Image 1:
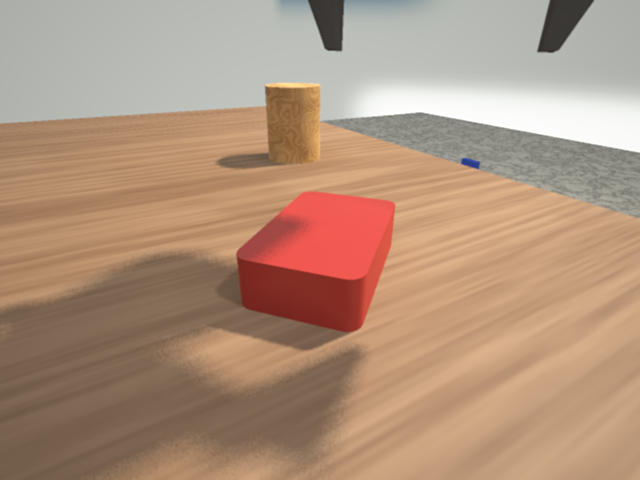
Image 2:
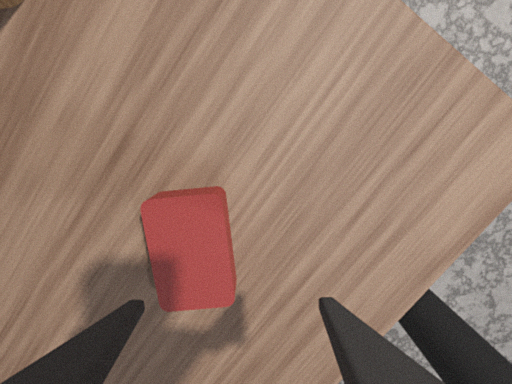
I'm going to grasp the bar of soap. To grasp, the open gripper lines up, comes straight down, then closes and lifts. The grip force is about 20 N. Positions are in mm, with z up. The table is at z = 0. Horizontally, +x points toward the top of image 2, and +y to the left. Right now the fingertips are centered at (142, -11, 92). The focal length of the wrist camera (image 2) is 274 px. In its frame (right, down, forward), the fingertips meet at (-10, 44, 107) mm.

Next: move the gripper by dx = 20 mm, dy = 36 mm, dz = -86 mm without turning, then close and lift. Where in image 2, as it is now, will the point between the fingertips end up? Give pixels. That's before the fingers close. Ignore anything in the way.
(187, 199)

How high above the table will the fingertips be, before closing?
7 mm

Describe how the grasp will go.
It's held firmly, and lifts cleanly.

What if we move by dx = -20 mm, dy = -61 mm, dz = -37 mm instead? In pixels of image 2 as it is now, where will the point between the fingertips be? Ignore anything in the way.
(351, 294)

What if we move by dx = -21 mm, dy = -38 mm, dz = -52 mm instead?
(303, 281)

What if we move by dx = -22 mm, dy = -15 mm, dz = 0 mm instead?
(268, 350)

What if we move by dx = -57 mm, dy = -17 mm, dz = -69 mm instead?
(266, 315)
